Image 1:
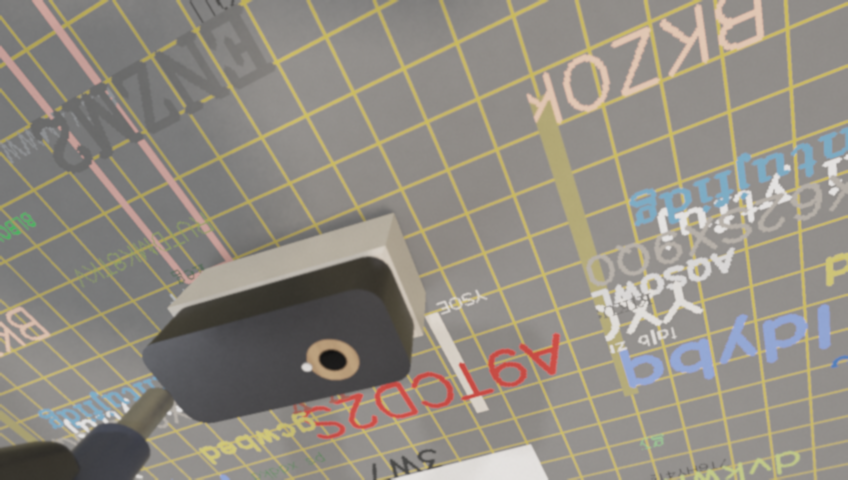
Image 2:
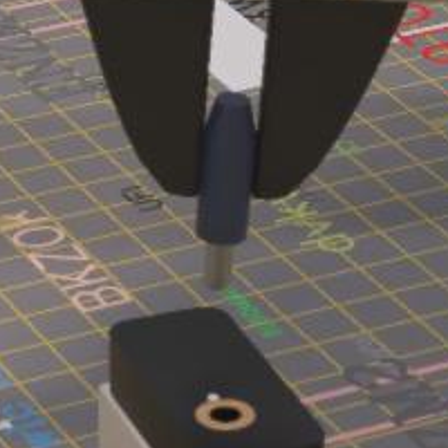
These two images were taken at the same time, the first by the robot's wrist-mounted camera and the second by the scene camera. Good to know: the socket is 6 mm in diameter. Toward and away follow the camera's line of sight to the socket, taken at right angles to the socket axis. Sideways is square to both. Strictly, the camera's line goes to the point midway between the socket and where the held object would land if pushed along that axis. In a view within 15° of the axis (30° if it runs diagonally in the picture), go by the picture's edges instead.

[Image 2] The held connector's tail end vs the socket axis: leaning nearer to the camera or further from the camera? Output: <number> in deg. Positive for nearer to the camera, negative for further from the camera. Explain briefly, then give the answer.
If it were straight, the held connector would be seen about 61° from end-on
It's seen about 62° from end-on
Its tail end leans 62 - 61 = 1° further from the camera, so its tip points nearer to the camera
Answer: -1
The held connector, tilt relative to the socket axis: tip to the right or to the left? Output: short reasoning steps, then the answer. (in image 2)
Tip at [216, 285]
30 mm back along its center line: [229, 142]
If it were straight, that would be at [217, 142]
The difference has a component of 11.8 px to the right
At about 5.45 px/mm, that's 11.8 / 5.45 = 2.2 mm
Its tail end leans asin(2.2 / 30) = 4° that way, so its tip points to the left
Answer: Left
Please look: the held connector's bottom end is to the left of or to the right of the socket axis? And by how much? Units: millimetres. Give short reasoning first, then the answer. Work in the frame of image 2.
Tip at [216, 285], socket at [225, 414]
Gap along the axis ≈ 10.6 mm
Pushed straight in, it lands at [216, 334]
Its miss has a component of 9.7 px to the left
Scale that way ≈ 5.42 px/mm
Offset = 9.7 / 5.42 = 1.8 mm
Answer: Left, 1.8 mm
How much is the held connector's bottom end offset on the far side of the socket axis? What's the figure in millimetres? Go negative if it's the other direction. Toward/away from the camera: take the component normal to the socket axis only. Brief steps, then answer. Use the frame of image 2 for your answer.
Image 2: tip at [216, 285], socket at [225, 414]
Image 1: tip at [161, 395], socket at [332, 360]
Let g be the gap along the axis, d the offset away from image 2's camera, and s the offset to the right in image 2
s ≈ -1.8 mm
In image 2 it looks 24.1 mm out along the axis: 0.86 g + 0.51 d = 24.1
In image 1 it looks -27.8 mm across the axis (right is positive): -0.96 d - 0.26 s = -27.8
Solving: g = 10.6 mm, d = 29.4 mm
Answer: 29.4
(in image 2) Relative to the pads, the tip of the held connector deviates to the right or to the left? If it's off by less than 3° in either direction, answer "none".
none
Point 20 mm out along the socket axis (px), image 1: [304, 447]
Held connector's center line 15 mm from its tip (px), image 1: [100, 467]
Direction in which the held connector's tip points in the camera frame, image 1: [0.04, -0.39, 0.92]
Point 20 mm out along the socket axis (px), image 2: [225, 318]
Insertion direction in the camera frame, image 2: [0.03, 0.91, 0.40]
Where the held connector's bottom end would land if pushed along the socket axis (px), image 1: [192, 355]
